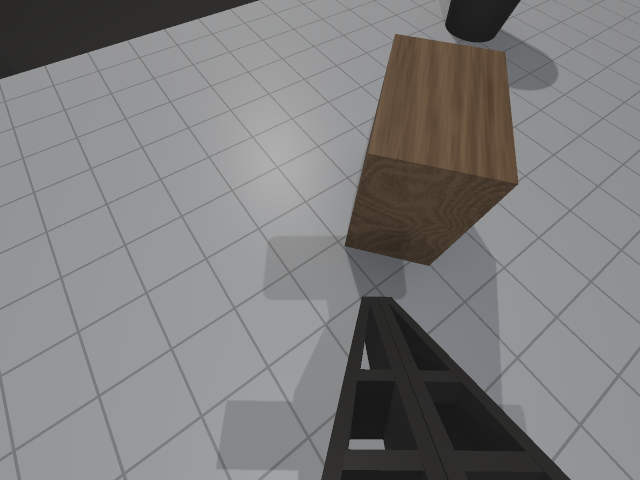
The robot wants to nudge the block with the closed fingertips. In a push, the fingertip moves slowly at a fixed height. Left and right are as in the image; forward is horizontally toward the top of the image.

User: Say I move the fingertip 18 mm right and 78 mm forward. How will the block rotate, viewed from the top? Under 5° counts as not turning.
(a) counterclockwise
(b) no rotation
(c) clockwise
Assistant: c

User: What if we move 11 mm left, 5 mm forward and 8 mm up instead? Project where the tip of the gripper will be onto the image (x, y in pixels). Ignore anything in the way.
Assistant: (335, 289)

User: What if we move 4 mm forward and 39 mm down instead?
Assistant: (353, 324)

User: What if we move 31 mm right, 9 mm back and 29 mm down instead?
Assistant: (445, 356)

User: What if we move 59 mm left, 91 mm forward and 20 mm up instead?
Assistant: (197, 40)

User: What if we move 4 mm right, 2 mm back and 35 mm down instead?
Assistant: (366, 338)

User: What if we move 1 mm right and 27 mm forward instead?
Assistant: (368, 230)

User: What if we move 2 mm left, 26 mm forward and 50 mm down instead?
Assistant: (344, 280)

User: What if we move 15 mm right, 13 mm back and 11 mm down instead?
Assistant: (420, 369)
